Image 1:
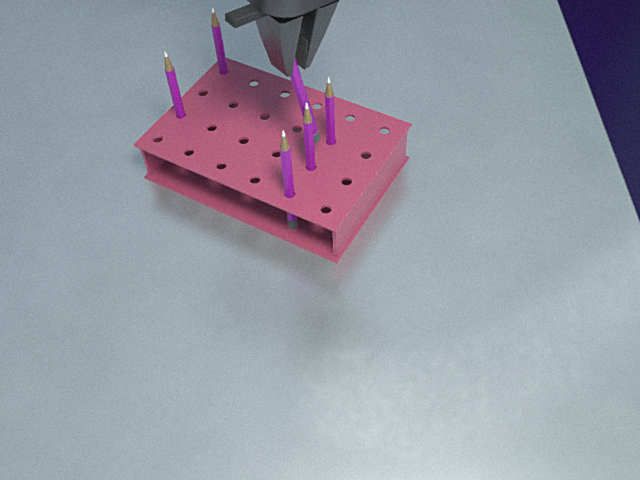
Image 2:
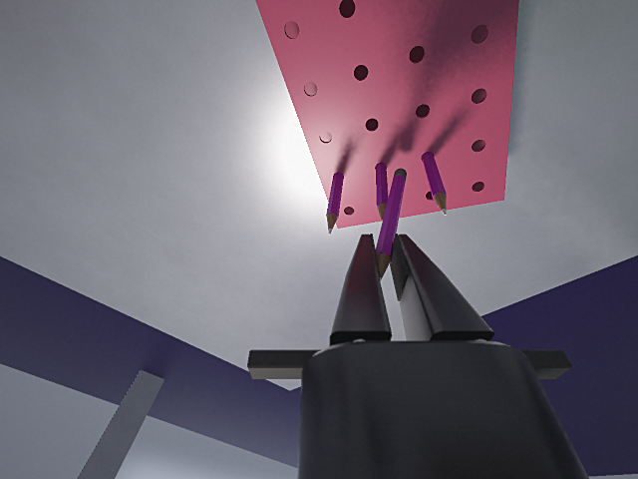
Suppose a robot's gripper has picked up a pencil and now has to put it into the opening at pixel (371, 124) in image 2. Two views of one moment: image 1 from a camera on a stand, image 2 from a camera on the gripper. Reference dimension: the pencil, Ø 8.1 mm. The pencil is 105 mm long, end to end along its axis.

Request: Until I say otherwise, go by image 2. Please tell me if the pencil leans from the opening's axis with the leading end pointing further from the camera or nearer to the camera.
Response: further
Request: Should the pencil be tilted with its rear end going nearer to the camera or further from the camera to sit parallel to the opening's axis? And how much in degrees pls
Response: 6° further
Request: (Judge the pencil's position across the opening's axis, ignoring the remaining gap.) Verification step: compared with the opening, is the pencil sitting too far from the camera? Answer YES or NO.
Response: YES
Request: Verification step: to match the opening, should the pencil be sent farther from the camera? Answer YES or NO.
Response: NO
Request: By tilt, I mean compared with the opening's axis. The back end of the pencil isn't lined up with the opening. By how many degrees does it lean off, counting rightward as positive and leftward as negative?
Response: -9°
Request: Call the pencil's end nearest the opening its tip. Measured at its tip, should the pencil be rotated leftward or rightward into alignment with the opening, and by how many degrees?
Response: Leftward, 9°
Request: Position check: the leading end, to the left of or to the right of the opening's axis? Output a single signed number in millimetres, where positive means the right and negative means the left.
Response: +15.6
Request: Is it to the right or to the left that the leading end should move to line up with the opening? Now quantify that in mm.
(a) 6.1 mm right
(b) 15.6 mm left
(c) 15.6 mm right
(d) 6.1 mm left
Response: b
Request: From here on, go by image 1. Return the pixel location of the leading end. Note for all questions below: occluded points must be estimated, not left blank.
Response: [316, 140]
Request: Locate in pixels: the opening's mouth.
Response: [276, 153]
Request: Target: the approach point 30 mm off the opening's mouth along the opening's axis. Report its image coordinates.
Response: [273, 126]
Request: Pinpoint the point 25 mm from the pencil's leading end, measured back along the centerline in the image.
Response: [309, 118]
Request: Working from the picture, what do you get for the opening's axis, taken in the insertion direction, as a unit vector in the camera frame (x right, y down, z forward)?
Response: [0.04, 0.61, 0.79]
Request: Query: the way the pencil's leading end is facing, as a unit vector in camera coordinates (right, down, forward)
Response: [0.21, 0.55, 0.81]
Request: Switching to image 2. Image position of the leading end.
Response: [400, 173]
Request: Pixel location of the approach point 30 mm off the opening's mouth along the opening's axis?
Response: [372, 144]
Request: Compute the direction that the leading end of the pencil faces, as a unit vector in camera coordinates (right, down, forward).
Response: [0.29, -0.59, 0.75]
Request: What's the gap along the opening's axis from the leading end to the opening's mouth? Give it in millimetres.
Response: 17.5 mm
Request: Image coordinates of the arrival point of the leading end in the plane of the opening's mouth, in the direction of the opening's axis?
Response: [398, 161]
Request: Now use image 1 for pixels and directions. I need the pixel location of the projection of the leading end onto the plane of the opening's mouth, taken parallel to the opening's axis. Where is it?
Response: [316, 155]
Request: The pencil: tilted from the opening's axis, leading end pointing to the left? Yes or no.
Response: no
